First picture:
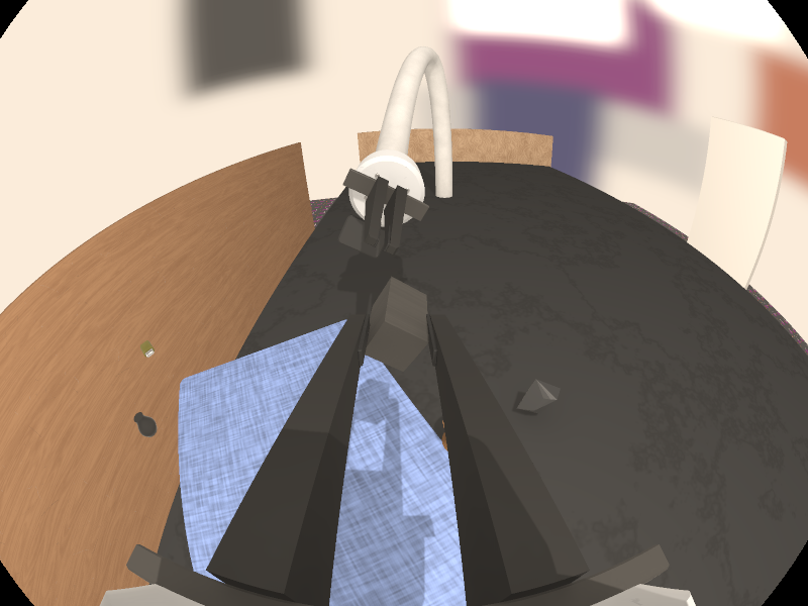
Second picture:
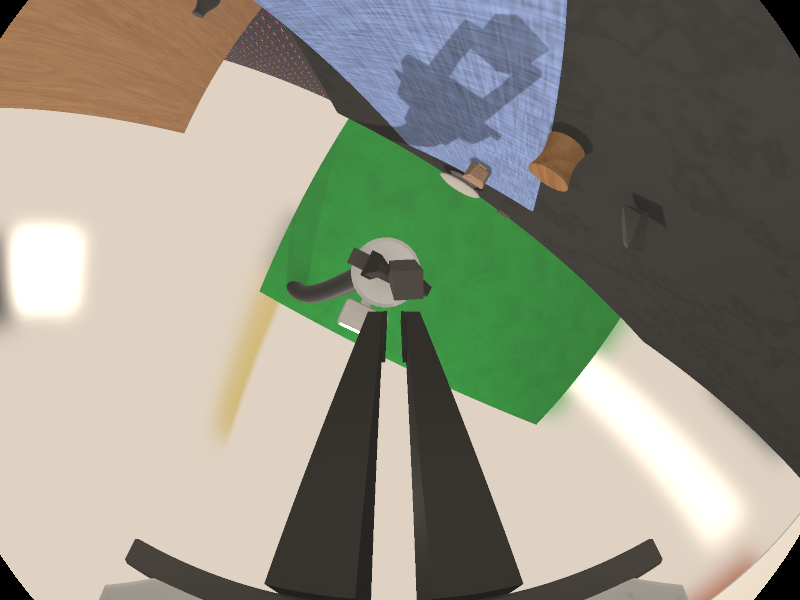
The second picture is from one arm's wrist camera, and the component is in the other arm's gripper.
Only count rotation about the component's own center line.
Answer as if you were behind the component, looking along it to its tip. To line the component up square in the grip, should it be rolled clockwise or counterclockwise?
counterclockwise
